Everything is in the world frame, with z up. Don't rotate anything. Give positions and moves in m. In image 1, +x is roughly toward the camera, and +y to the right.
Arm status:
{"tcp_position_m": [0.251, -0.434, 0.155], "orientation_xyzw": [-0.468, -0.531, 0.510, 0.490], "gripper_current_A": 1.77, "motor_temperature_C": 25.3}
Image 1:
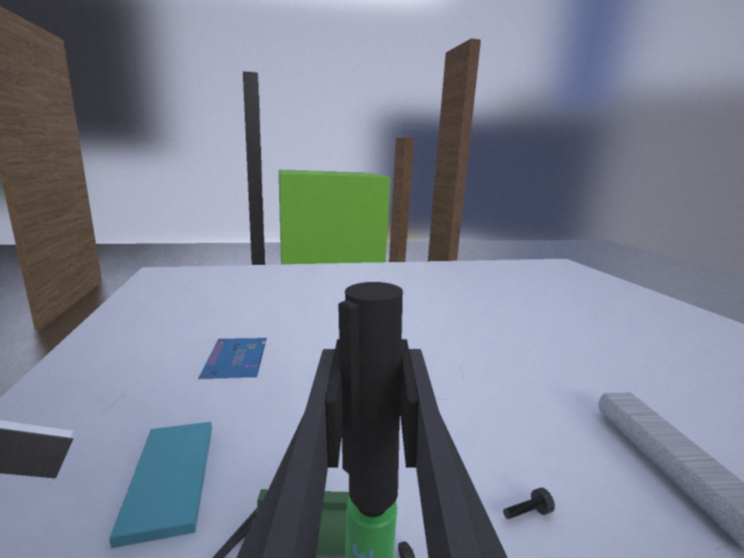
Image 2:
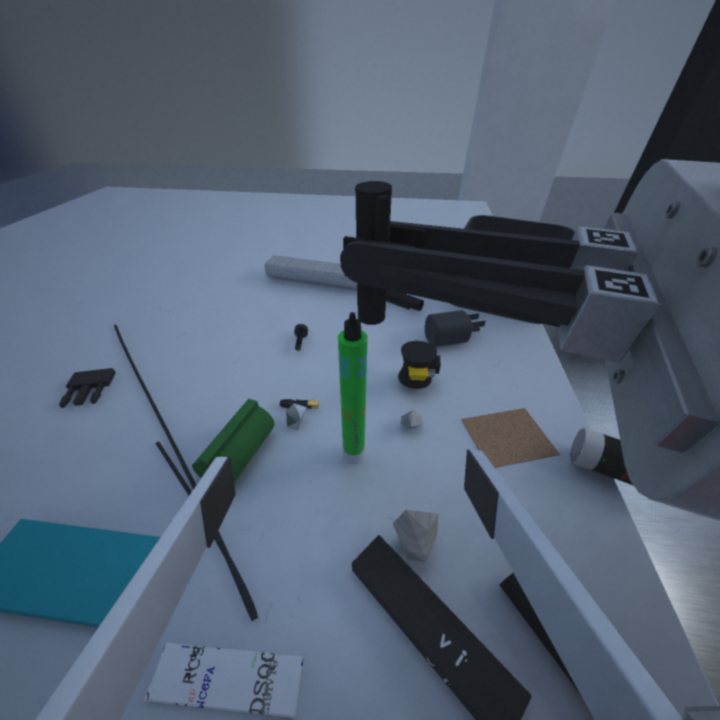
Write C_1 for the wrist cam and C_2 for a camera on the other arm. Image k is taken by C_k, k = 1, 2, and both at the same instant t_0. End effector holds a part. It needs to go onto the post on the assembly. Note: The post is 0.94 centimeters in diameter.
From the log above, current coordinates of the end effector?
[0.251, -0.434, 0.155]

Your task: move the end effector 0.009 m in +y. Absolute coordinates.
[0.251, -0.425, 0.155]
